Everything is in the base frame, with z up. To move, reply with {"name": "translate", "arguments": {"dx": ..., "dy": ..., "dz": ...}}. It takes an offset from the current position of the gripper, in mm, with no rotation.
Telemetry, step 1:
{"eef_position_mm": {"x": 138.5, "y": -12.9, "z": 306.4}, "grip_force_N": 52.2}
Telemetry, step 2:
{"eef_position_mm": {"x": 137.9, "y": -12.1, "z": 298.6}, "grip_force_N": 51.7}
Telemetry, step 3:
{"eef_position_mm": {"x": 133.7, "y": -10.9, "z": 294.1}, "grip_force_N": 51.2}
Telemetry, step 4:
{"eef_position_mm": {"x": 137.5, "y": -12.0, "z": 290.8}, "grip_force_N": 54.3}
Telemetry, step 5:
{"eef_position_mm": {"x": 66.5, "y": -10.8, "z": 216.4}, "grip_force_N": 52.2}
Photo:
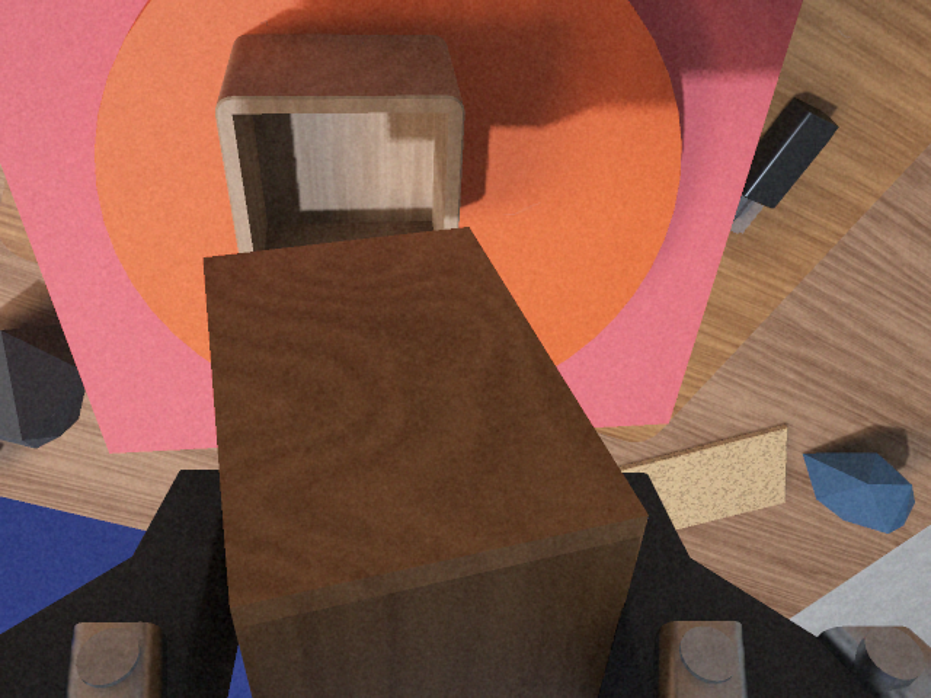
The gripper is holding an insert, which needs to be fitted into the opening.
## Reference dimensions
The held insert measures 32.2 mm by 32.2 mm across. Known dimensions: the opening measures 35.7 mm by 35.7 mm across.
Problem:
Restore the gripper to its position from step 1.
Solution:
{"name": "translate", "arguments": {"dx": 72.0, "dy": -2.1, "dz": 90.0}}
